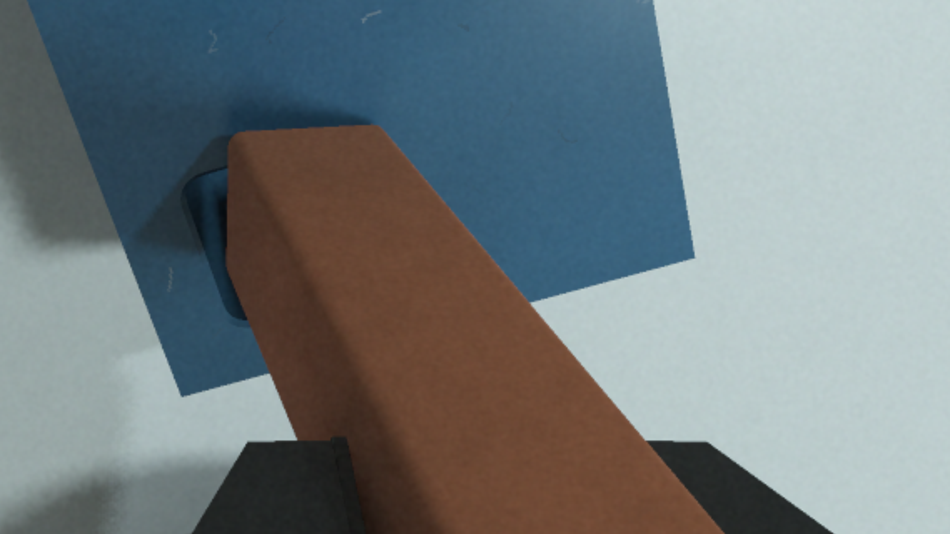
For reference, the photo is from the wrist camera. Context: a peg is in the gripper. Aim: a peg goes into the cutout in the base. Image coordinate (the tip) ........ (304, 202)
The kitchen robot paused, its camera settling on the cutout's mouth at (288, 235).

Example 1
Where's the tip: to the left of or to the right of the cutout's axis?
Right
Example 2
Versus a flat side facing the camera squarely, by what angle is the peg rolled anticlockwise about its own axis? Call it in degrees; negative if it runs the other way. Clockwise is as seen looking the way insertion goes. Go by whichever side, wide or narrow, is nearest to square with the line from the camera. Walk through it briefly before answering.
Across its tip, its midline runs from (227, 207) to (381, 197)
Square to the camera, that would run from (237, 242) to (373, 161)
So it's rolled about 30° clockwise
Final answer: -30
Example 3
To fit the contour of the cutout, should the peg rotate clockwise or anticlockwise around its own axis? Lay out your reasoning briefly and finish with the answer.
Across its tip, its midline runs from (227, 207) to (381, 197)
Matched to the cutout, that would run from (230, 229) to (379, 175)
So it's rolled about 18° clockwise
Final answer: Anticlockwise
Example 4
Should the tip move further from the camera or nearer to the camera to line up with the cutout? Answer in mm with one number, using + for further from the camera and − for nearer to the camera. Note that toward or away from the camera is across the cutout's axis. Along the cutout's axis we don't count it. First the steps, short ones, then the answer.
Tip at (304, 202), cutout at (288, 235)
Gap along the axis ≈ 4.0 mm
Pushed straight in, it lands at (302, 189)
Its miss has a component of 42.6 px nearer to the camera
Scale that way ≈ 6.61 px/mm
Offset = 42.6 / 6.61 = 6.4 mm
Final answer: 6.4
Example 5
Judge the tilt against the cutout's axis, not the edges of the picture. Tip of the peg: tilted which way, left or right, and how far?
9° to the left
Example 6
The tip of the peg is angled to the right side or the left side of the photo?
It is angled to the left side.
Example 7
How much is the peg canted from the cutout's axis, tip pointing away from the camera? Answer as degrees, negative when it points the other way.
1
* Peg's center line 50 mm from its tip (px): (426, 405)
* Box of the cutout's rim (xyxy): [179, 134, 393, 328]
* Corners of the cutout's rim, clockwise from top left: (179, 184), (351, 134), (393, 283), (231, 328)
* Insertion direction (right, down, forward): [0.00, -0.46, 0.89]
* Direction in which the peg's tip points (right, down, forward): [-0.14, -0.41, 0.90]
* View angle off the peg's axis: 27°
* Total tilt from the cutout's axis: 9°
